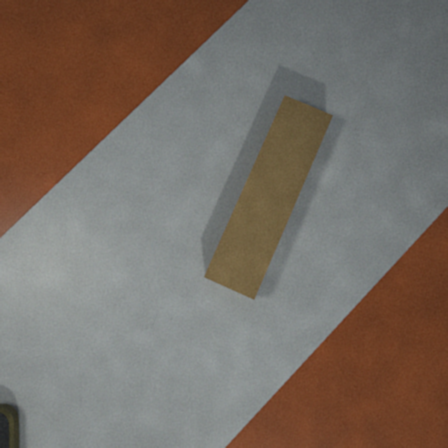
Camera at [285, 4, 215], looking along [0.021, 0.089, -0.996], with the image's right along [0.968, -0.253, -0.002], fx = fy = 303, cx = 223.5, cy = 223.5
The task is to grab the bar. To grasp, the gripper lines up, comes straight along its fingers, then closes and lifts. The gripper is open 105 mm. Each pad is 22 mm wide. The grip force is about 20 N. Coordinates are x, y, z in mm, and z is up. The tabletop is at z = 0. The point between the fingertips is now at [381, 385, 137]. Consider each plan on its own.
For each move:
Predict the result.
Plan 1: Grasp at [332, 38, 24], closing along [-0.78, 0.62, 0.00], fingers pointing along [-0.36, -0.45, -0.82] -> The fingers miss it, and close on air.
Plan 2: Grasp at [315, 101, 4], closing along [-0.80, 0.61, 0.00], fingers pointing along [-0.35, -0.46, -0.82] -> A finger hits the bar on the way in.
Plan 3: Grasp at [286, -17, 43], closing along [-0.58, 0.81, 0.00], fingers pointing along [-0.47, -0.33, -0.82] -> The fingers miss it, and close on air.
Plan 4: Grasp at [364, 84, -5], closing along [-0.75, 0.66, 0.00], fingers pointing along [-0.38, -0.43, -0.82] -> A finger hits the table on the way in.
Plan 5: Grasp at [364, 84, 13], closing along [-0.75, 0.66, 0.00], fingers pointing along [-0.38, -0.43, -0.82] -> It's held firmly, and lifts cleanly.
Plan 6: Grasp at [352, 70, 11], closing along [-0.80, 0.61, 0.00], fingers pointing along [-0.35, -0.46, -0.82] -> It's held firmly, and lifts cleanly.
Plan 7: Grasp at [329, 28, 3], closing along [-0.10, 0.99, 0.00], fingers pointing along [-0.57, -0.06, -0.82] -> A finger hits the bar on the way in.
